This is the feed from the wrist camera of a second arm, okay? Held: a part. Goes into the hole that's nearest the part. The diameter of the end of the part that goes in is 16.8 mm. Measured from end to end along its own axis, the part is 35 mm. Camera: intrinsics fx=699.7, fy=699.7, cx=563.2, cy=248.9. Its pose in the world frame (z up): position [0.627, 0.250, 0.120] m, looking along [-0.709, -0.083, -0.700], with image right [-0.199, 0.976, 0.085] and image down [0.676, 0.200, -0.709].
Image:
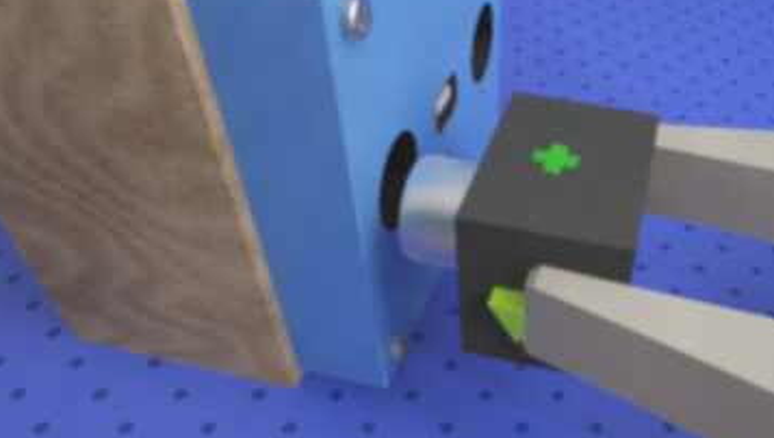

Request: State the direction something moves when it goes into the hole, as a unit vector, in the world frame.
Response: [0.00, -1.00, 0.00]
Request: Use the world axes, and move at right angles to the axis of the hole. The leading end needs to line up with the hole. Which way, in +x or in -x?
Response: -x
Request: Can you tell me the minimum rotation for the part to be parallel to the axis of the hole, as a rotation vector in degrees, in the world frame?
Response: [-1, 0, -1]
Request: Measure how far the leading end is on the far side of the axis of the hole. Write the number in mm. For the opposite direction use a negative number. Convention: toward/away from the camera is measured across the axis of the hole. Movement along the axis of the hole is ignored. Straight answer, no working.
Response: -8
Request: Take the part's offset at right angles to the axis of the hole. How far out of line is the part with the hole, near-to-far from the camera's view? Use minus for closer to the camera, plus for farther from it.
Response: -8 mm
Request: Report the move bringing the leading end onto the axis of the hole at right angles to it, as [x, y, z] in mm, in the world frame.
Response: [-8.0, 0.0, -2.6]
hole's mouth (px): [399, 181]
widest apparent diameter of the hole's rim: 103 px
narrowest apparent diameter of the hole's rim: 34 px
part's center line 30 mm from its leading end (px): [603, 241]
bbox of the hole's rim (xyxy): [378, 129, 417, 231]
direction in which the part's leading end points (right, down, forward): [-0.98, -0.18, 0.09]
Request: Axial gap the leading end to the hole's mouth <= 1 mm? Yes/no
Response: no
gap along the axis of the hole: 6 mm
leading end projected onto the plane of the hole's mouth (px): [379, 198]
